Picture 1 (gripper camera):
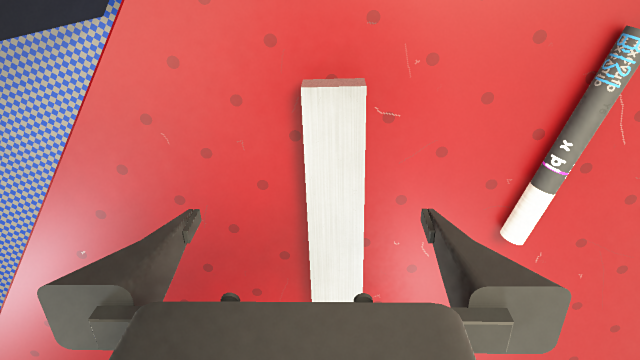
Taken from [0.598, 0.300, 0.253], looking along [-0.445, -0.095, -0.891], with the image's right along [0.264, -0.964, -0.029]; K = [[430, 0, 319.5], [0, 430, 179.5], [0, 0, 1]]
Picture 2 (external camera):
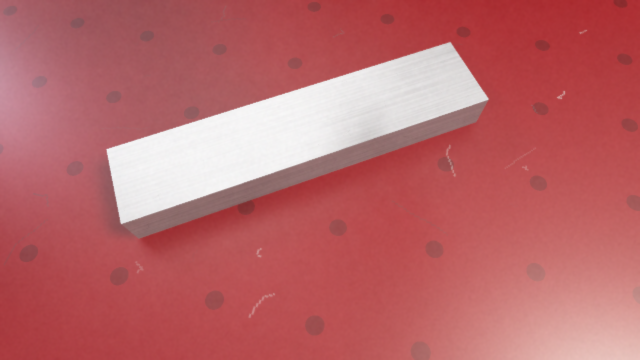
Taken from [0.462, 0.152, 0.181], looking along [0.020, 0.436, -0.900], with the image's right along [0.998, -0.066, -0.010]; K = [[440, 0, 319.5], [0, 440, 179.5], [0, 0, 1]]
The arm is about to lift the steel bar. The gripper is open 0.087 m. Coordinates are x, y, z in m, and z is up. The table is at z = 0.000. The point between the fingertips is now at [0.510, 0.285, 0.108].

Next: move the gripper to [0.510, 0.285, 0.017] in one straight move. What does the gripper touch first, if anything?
Nothing

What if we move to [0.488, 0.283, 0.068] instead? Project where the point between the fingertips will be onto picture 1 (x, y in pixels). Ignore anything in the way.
[306, 209]

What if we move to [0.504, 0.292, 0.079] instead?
[293, 188]

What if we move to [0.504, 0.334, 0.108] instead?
[184, 197]

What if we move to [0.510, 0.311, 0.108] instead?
[244, 198]

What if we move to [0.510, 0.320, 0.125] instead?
[212, 215]

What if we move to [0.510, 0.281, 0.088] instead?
[319, 192]

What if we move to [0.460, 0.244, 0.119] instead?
[369, 344]

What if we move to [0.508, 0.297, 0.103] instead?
[280, 204]
